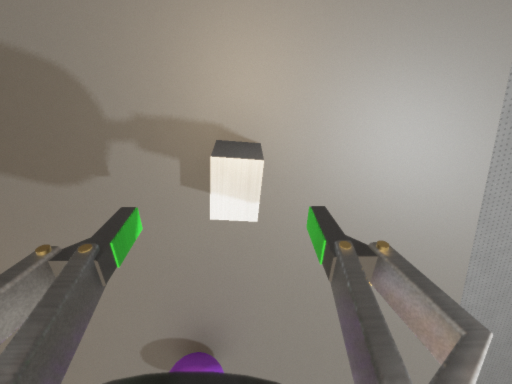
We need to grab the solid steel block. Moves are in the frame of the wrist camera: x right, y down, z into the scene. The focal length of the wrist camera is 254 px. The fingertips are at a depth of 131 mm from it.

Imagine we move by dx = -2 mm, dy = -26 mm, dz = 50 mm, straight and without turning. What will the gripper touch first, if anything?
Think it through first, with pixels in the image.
Path of the gripper's tip: (225, 217) to (230, 173)
Height above the table: 44 mm to -13 mm
After 45 mm, a finger hits the table at (294, 172).
Answer: The table

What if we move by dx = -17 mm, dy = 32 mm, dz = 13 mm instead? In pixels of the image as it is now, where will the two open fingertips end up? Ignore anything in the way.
(121, 273) and (274, 270)

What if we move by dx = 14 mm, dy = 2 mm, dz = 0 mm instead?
(167, 222) and (333, 220)

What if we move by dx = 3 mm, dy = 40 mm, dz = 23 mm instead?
(163, 280) and (305, 277)
